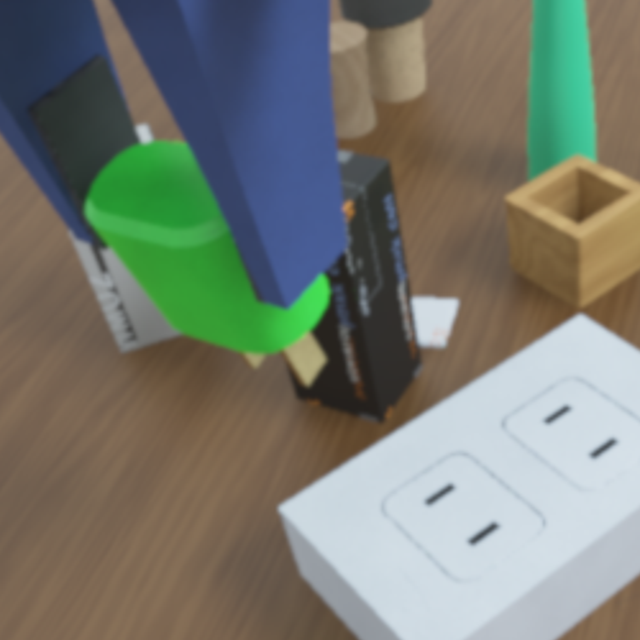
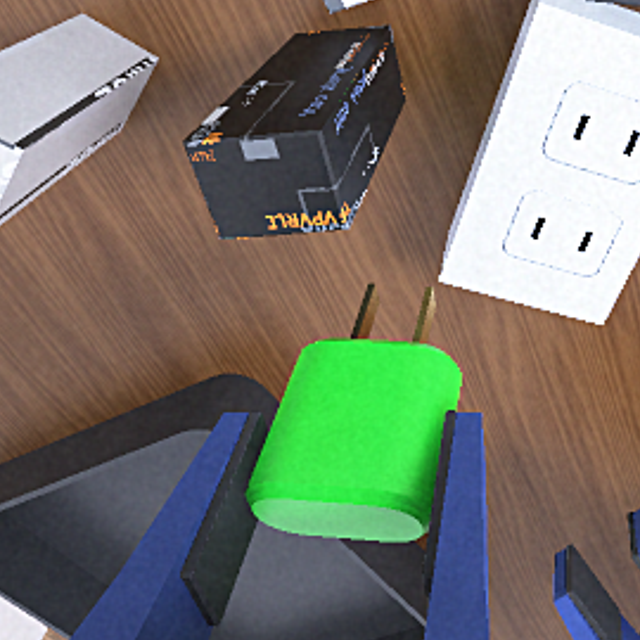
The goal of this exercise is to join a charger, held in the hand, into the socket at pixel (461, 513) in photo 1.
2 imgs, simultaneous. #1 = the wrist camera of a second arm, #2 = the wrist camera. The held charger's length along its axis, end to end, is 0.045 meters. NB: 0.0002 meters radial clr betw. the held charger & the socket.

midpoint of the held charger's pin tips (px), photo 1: (288, 364)
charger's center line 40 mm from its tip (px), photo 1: (183, 208)
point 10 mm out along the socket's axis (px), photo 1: (456, 478)
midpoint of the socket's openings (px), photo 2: (561, 235)
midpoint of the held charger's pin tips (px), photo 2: (403, 292)
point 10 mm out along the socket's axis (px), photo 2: (563, 260)
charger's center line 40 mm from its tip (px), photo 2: (347, 487)
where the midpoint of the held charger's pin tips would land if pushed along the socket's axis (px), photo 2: (419, 232)
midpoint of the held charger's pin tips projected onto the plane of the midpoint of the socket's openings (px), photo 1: (311, 447)
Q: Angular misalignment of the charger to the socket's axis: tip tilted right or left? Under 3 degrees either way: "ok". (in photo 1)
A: right
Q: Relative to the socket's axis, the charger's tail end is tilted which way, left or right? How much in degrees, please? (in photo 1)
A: left, 12 degrees
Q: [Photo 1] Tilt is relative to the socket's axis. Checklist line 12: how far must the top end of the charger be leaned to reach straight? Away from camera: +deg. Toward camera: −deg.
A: 6°
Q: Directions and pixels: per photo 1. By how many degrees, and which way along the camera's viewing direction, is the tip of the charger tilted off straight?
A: 6° away from the camera
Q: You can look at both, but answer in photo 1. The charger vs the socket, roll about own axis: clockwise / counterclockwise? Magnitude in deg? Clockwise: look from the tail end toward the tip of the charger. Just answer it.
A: counterclockwise, 20 degrees
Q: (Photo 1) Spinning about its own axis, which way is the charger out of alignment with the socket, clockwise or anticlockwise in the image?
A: It's out anticlockwise.
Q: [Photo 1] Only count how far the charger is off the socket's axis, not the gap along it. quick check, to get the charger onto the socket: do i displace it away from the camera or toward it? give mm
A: toward the camera, 25.2 mm
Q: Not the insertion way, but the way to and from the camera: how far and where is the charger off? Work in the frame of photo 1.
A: 25.2 mm too far from the camera
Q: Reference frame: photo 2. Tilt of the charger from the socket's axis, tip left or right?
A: right
